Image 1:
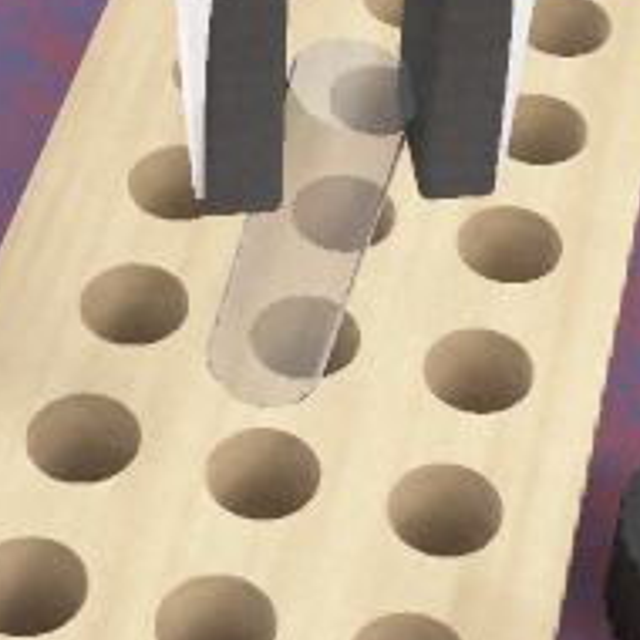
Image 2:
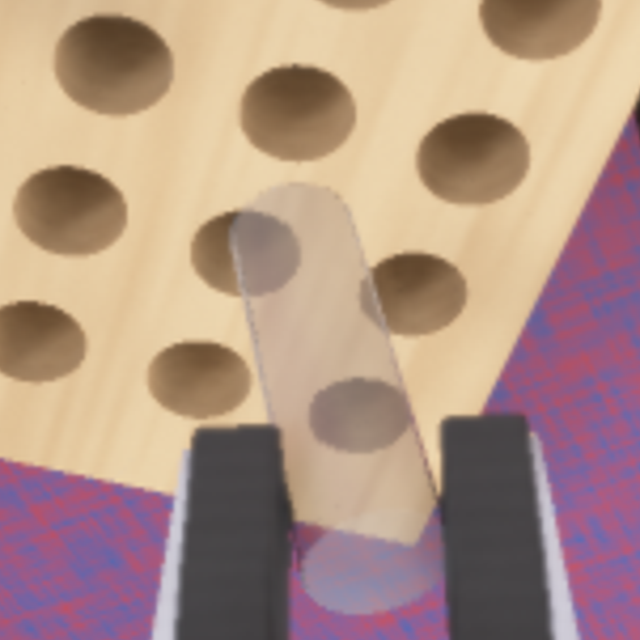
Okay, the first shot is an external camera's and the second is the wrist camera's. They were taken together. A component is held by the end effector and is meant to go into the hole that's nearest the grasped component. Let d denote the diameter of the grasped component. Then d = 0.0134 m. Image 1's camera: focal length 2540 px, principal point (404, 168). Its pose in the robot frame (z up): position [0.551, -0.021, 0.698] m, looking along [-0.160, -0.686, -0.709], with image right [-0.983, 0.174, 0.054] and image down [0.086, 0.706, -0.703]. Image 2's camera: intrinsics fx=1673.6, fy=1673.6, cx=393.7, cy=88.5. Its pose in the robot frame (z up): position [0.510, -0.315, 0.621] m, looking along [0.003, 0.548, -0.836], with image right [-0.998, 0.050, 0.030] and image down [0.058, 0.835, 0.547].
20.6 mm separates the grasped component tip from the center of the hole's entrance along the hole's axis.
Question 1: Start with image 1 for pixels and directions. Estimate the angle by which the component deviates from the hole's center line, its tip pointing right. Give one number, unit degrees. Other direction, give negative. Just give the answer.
-11
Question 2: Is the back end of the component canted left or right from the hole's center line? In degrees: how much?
11 degrees right
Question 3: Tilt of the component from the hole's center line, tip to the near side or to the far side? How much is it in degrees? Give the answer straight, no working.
1 degree to the far side
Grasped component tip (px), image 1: (262, 365)
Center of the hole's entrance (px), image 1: (262, 473)
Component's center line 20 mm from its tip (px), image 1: (300, 250)
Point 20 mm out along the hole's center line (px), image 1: (265, 364)
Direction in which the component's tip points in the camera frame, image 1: [-0.24, 0.67, 0.70]
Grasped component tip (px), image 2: (290, 226)
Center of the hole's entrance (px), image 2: (297, 114)
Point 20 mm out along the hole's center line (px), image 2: (293, 218)
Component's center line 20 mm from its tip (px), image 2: (324, 356)
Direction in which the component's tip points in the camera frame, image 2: [-0.21, -0.57, 0.79]
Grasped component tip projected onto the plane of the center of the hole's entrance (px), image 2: (294, 118)
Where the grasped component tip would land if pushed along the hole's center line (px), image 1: (260, 477)
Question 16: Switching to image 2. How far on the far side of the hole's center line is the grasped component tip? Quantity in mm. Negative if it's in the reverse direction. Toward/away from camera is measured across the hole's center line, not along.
0.7
